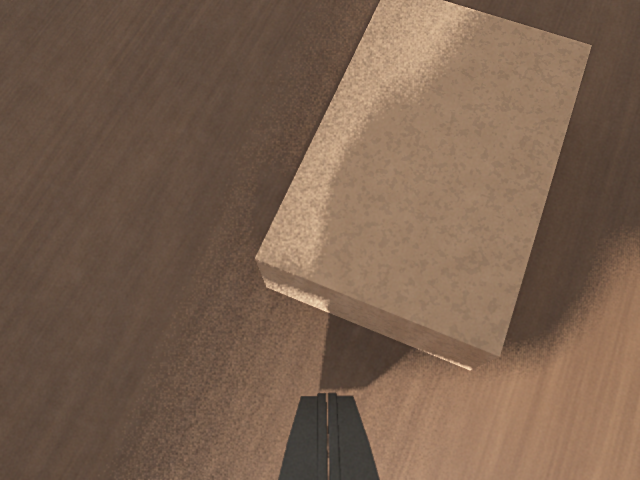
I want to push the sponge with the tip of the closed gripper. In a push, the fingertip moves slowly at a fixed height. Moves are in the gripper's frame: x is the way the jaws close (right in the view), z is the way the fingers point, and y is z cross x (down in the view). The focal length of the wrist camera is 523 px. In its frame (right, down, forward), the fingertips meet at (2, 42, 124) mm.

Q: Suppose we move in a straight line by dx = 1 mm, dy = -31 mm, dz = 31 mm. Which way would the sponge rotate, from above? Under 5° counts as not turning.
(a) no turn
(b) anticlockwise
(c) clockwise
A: c

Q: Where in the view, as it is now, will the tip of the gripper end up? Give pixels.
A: (328, 243)

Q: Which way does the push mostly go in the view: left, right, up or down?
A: up

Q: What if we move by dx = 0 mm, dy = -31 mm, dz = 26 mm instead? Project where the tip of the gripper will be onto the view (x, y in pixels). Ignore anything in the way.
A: (324, 252)

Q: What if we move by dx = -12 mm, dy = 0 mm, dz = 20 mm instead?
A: (281, 366)

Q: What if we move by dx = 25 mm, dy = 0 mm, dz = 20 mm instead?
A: (419, 364)
